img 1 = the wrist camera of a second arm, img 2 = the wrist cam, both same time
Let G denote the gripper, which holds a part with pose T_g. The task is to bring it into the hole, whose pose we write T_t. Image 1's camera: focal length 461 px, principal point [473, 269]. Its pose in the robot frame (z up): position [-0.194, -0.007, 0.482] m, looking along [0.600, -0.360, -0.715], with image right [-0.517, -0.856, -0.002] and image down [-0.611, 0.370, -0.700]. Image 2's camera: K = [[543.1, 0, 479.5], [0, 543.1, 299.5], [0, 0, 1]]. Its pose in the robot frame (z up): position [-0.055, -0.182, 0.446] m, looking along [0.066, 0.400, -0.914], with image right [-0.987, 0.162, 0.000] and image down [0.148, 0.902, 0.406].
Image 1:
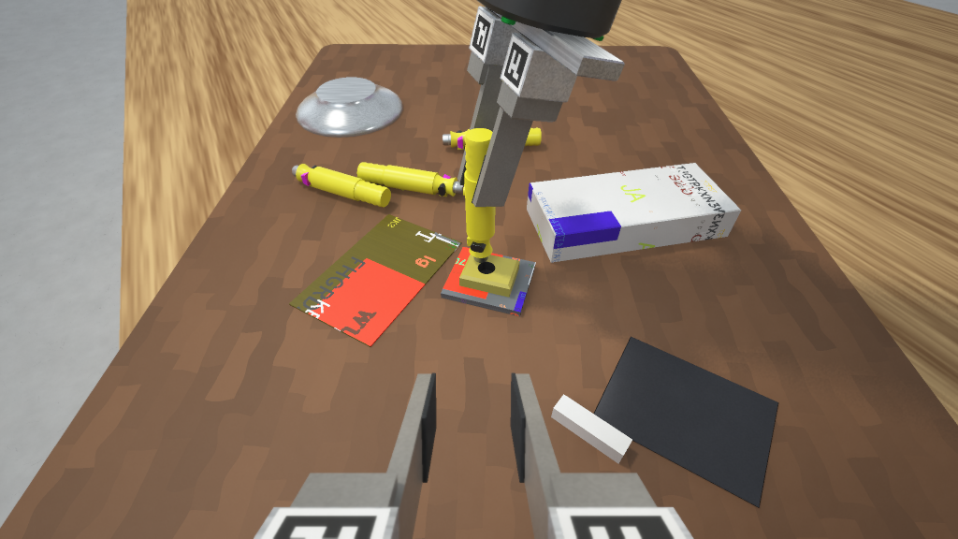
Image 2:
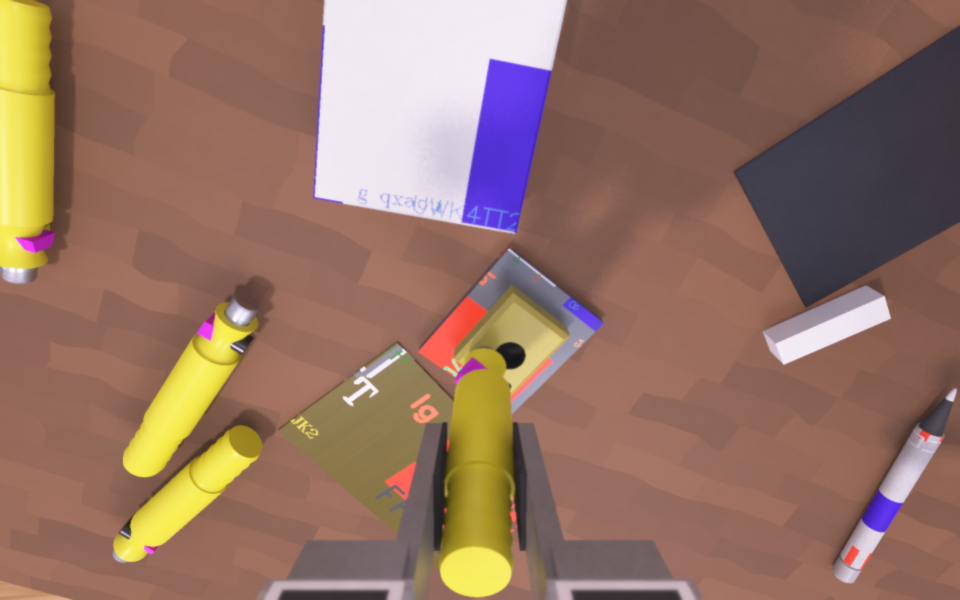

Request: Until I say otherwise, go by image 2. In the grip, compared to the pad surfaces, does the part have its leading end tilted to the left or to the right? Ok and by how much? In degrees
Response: 2° right
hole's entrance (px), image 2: [509, 356]
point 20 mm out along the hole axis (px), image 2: [513, 394]
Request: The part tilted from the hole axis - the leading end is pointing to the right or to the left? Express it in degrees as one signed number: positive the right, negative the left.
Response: +2
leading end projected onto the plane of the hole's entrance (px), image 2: [484, 356]
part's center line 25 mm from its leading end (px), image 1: [480, 222]
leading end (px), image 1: [480, 258]
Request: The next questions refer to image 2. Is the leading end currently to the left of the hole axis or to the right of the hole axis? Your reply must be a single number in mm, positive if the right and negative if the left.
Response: -7.5
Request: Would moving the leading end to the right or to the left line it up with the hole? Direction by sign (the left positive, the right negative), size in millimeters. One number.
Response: -7.5
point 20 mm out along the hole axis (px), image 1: [487, 239]
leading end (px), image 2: [484, 356]
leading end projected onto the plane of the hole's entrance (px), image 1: [480, 258]
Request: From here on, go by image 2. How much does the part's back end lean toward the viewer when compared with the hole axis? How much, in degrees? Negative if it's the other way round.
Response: 0
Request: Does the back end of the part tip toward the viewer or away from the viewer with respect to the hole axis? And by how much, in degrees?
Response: 0°
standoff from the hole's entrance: 0.3 mm
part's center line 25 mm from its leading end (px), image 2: [482, 407]
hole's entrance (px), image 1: [486, 267]
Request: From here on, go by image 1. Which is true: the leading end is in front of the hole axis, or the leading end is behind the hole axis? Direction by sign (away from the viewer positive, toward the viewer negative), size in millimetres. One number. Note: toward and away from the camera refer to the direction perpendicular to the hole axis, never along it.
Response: +6.8
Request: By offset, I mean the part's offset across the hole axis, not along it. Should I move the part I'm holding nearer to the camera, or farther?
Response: I should move it nearer.
